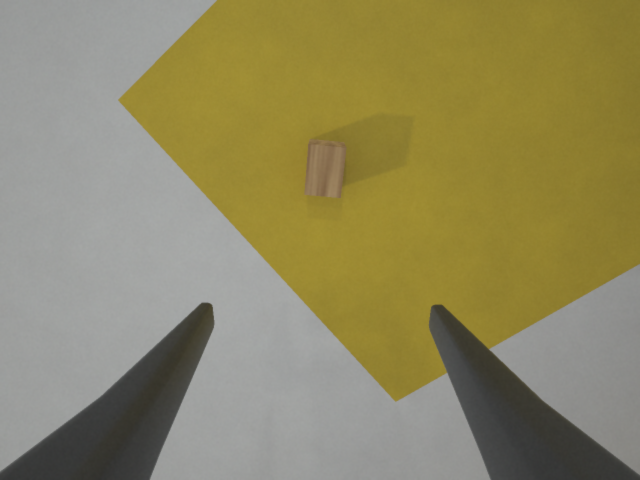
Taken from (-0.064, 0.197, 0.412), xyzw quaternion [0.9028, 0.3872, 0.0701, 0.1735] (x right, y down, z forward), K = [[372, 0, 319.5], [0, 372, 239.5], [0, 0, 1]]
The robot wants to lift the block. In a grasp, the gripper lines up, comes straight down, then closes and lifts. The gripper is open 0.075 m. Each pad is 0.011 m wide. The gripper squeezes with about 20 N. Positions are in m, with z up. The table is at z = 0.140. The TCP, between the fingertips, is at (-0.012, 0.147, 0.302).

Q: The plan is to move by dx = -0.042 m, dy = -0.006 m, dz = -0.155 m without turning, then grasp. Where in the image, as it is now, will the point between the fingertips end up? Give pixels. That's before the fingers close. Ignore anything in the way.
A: (276, 162)

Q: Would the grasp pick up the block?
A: No.
